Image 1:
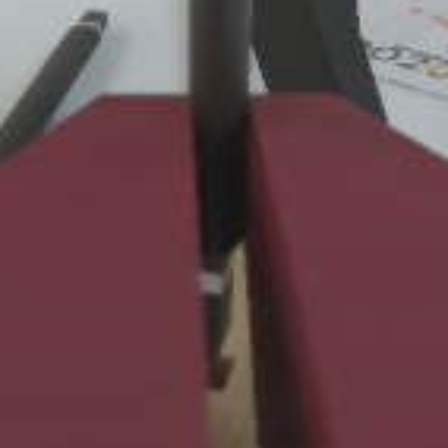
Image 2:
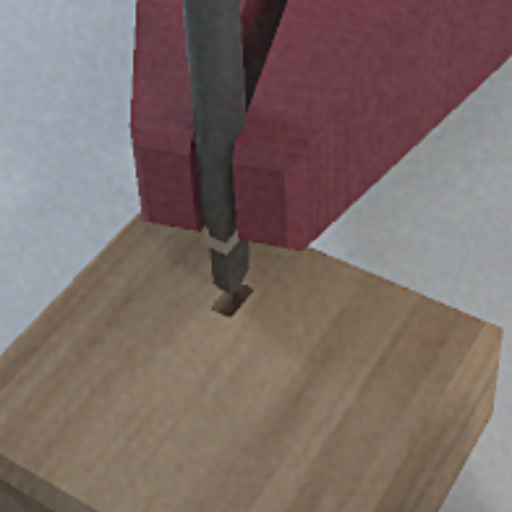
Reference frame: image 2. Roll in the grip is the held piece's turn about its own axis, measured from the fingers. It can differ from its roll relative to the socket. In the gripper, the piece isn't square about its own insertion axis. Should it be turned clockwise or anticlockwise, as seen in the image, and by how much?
anticlockwise, 16°
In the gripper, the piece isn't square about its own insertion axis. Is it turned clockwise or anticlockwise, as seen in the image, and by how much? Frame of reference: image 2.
clockwise, 16°
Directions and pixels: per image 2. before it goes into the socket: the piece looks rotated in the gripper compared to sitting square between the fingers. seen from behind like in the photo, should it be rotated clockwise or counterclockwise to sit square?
counterclockwise
